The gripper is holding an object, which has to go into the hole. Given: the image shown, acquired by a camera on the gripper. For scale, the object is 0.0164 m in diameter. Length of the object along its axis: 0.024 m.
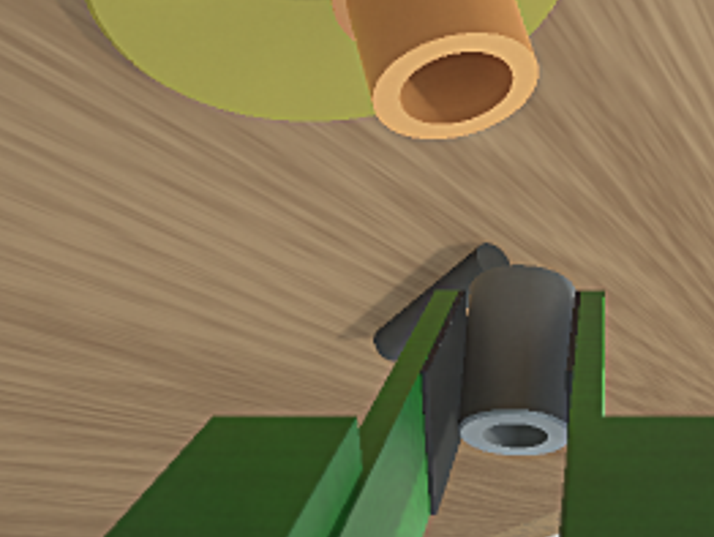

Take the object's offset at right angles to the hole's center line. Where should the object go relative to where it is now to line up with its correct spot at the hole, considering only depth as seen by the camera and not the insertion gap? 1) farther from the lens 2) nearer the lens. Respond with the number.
2
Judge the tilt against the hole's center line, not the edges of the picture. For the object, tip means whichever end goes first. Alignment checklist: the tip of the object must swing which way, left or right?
left
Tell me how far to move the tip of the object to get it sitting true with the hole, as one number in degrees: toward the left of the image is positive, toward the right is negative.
17°
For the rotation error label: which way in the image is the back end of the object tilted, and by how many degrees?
Left, 17°
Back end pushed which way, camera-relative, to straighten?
Away from the camera.
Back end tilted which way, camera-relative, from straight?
Toward the camera.
